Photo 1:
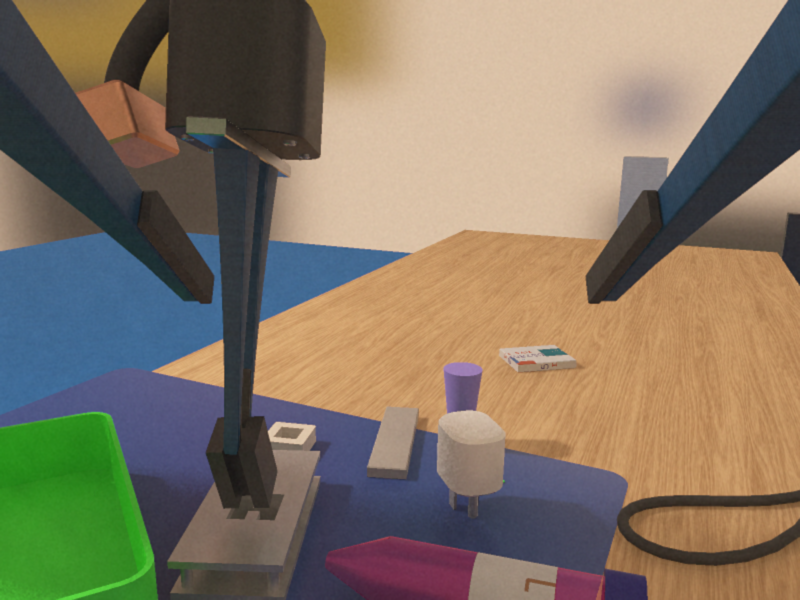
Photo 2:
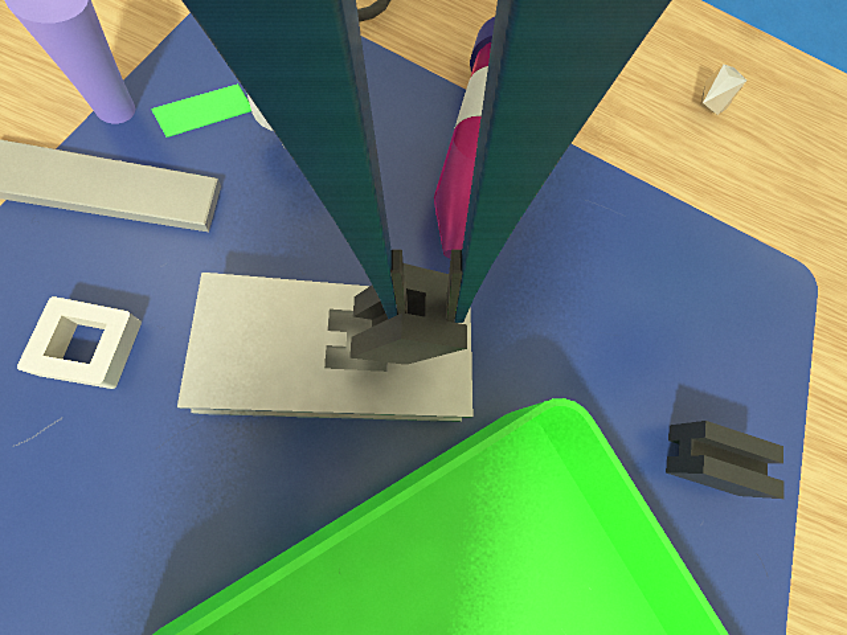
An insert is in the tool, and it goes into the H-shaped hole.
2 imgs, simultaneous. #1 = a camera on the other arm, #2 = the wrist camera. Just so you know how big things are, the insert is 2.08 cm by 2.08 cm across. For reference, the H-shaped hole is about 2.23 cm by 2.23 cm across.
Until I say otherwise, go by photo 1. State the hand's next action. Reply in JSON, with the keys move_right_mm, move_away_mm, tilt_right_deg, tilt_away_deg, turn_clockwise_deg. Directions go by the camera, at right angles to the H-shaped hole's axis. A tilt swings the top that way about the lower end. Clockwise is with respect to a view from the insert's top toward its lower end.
{"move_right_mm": 1.9, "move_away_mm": 6.7, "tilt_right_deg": 9, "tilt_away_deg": 18, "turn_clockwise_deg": 0}

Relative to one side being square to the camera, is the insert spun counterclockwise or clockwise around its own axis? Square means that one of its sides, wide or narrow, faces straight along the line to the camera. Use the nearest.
clockwise
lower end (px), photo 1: [251, 489]
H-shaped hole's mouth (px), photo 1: [256, 506]
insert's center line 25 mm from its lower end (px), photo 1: [240, 451]
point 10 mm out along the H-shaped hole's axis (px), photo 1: [255, 487]
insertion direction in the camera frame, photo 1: [-0.01, 0.97, 0.25]
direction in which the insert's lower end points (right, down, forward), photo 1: [0.06, 0.83, 0.56]
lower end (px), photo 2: [380, 331]
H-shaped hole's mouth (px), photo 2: [358, 339]
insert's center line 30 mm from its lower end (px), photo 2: [425, 311]
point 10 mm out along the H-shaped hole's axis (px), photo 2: [359, 332]
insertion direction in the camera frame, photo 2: [-0.20, 0.31, 0.93]
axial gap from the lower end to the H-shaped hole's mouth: 13 mm
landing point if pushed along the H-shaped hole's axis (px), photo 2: [377, 341]
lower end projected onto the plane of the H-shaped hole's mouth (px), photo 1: [252, 514]
